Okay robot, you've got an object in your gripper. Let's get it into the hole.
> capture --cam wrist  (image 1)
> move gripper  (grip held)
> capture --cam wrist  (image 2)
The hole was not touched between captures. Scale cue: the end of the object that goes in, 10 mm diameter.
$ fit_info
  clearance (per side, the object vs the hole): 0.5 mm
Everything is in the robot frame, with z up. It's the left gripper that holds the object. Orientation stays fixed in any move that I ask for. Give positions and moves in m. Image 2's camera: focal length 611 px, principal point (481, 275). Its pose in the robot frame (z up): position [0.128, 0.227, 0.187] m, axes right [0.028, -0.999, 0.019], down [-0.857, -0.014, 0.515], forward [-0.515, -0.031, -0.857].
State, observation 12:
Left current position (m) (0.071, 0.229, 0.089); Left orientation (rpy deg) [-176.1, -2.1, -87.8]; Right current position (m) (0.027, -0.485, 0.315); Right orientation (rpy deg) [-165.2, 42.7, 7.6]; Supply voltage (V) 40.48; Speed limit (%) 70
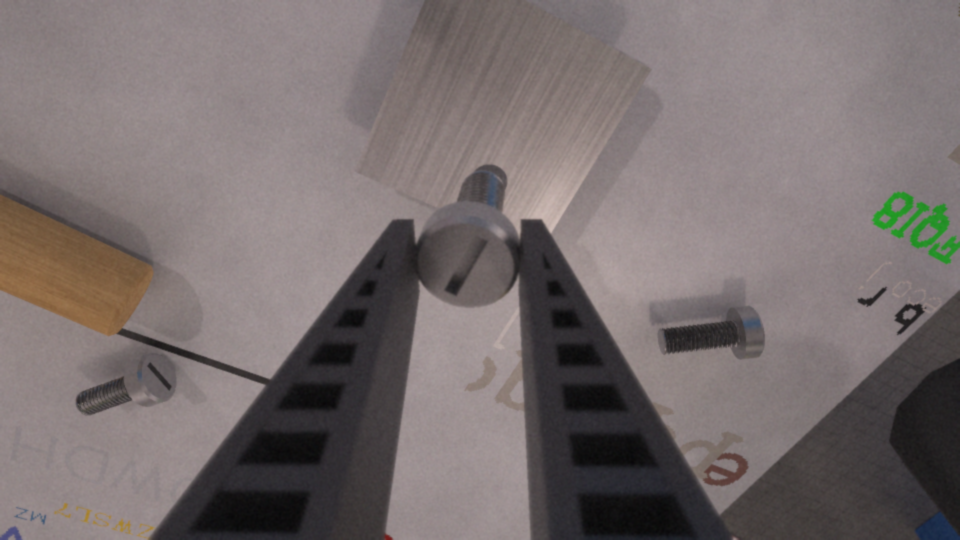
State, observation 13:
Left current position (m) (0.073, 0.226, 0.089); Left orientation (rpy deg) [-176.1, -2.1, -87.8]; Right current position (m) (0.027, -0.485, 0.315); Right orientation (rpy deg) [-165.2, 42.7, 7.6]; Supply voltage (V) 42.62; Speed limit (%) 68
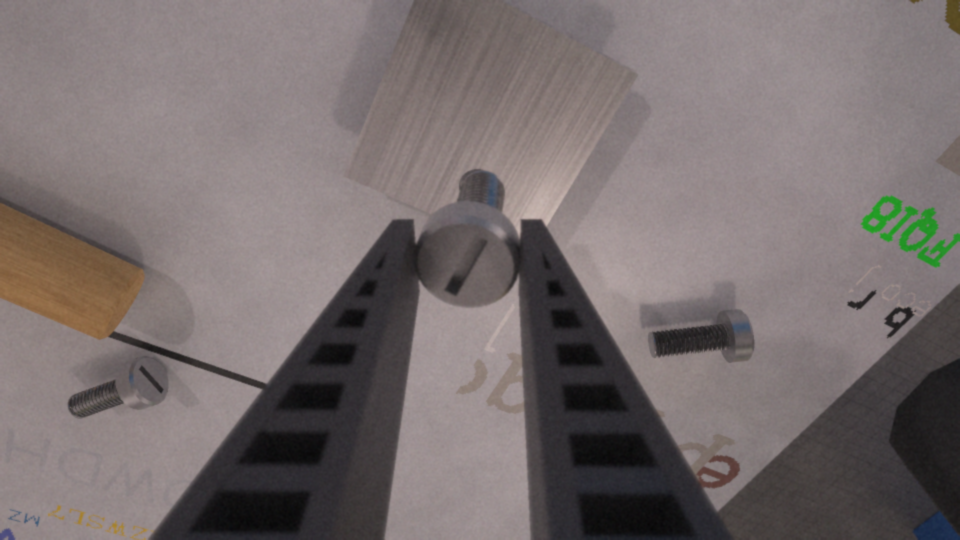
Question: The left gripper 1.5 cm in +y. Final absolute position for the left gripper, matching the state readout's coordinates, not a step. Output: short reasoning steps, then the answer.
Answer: Now at (0.073, 0.226, 0.089)
Move by (0.000, 0.015, 0.000)
x: 0.073 + 0.000 = 0.073
y: 0.226 + 0.015 = 0.241
z: 0.089 + 0.000 = 0.089
Answer: (0.073, 0.241, 0.089)
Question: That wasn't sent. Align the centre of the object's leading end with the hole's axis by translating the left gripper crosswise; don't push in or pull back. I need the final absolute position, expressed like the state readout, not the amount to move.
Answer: (0.057, 0.226, 0.089)
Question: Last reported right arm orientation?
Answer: [-165.2, 42.7, 7.6]
